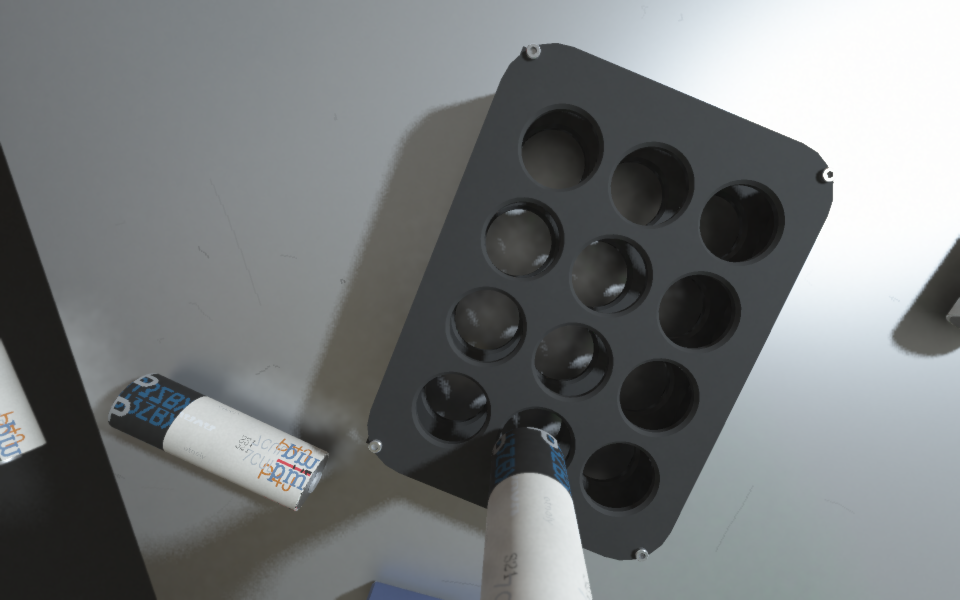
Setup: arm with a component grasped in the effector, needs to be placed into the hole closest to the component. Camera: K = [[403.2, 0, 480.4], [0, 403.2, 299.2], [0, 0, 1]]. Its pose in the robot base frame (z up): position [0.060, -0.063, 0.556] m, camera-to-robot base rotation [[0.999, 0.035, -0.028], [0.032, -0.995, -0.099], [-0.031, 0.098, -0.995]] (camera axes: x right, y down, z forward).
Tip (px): [527, 458]
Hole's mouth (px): [535, 445]
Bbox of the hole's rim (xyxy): [499, 409, 572, 479]
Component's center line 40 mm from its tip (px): [534, 583]
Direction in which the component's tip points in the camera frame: [0.07, -0.24, 0.97]
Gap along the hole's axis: 3.5 mm
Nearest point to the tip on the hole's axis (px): [536, 450]
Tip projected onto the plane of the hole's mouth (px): [526, 452]
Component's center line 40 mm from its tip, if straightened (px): [544, 558]

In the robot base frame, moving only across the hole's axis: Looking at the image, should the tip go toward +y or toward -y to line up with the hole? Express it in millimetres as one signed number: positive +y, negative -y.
2.5

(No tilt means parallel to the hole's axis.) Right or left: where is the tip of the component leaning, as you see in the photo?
right

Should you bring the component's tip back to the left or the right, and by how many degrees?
The left, 4°

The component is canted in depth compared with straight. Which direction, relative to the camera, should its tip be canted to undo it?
Away from the camera

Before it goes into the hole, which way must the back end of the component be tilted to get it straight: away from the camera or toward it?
The back end must be tilted 7° toward the camera.

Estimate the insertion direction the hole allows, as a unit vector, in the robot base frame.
[0.00, 0.00, -1.00]

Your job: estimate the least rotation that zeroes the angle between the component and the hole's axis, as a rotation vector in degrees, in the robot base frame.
[-8, 2, 0]

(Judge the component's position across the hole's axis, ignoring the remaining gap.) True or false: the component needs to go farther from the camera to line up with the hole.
False

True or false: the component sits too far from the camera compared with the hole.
True

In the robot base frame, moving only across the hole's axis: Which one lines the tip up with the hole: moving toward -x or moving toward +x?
+x
